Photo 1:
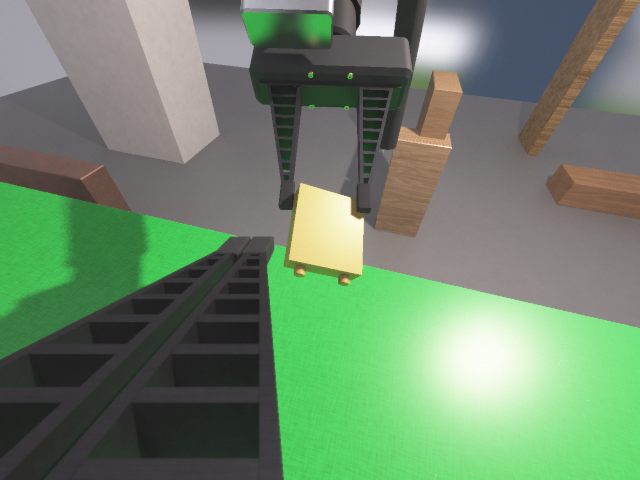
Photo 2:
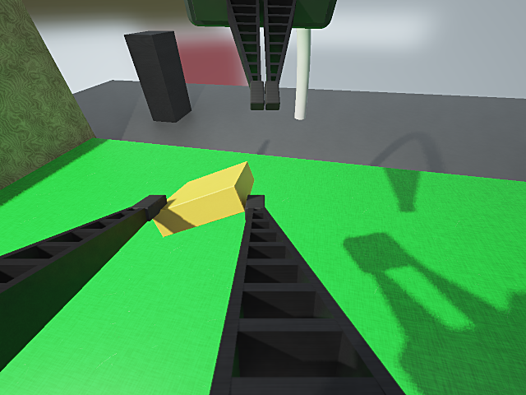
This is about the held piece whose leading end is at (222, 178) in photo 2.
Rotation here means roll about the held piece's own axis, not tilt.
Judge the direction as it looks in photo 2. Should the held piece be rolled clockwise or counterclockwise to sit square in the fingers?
clockwise

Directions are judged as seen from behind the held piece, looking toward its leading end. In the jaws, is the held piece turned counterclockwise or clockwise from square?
counterclockwise

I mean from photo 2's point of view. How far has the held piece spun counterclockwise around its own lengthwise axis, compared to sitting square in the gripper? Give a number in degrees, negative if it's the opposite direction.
+20

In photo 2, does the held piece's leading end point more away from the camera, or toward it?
away
